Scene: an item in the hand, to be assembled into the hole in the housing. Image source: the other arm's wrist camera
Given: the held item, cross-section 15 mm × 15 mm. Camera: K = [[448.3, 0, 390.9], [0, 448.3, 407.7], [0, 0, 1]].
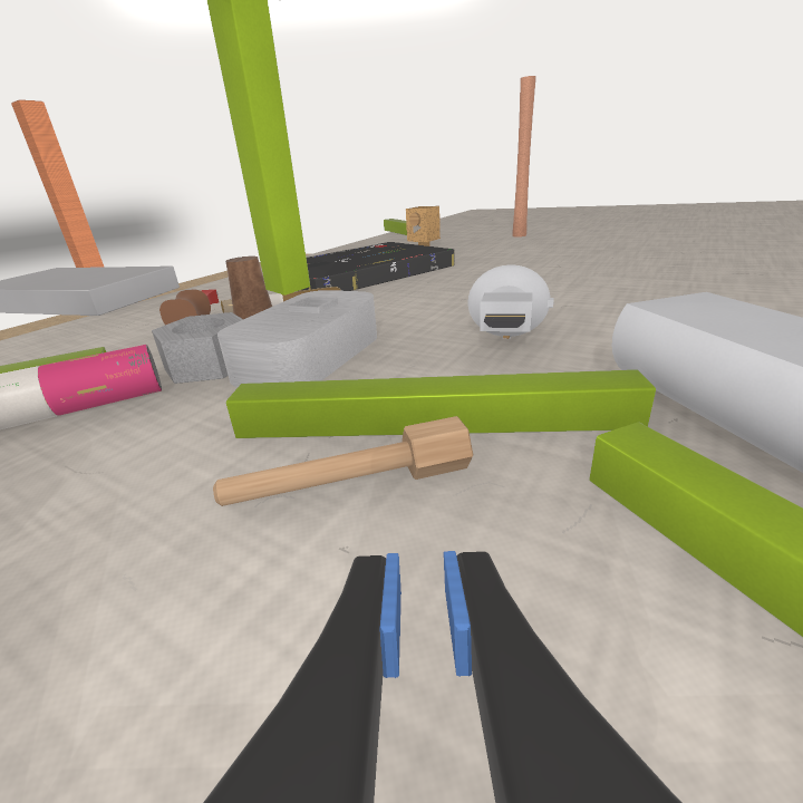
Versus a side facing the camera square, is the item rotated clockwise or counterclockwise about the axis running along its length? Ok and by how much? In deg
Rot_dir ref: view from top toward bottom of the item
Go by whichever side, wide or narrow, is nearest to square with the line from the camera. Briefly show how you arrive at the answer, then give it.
Across its bottom, its midline runs from x=274, y=292 to x=301, y=283
Square to the camera, that would run from x=271, y=289 to x=304, y=285
So it's rolled about 34° counterclockwise
Answer: counterclockwise, 34 degrees
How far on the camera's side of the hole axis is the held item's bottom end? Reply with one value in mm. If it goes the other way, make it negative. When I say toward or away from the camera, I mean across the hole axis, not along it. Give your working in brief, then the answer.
Bottom at x=288, y=287, hole at x=313, y=301
Gap along the axis ≈ 9.8 mm
Pushed straight in, it lands at x=292, y=308
Its miss has a component of 4.4 px towards the camera
Scale that way ≈ 0.52 px/mm
Offset = 4.4 / 0.52 = 8.5 mm
Answer: 8.5
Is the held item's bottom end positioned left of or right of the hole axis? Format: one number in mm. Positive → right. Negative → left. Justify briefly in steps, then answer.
Bottom at x=288, y=287, hole at x=313, y=301
Gap along the axis ≈ 9.8 mm
Pushed straight in, it lands at x=292, y=308
Its miss has a component of 22.1 px left
Scale that way ≈ 2.12 px/mm
Offset = 22.1 / 2.12 = 10.4 mm
Answer: -10.4
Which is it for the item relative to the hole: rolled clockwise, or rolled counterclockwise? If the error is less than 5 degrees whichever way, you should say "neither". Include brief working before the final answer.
Across its bottom, its midline runs from x=274, y=292 to x=301, y=283
Matched to the hole, that would run from x=278, y=292 to x=297, y=282
So it's rolled about 17° clockwise
Answer: clockwise
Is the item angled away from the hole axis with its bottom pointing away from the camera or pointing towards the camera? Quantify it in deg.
away, 5 degrees
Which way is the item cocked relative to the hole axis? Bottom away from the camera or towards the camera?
away
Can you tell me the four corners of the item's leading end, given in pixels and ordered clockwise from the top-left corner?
x=264, y=289, x=291, y=280, x=311, y=286, x=284, y=295
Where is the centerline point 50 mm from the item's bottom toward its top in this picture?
x=266, y=163
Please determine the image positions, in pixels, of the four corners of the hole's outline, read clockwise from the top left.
x=290, y=305, x=308, y=296, x=334, y=298, x=317, y=306
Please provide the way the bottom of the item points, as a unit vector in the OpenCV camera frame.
[0.05, 0.84, 0.54]
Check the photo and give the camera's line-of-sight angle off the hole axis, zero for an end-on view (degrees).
76 degrees
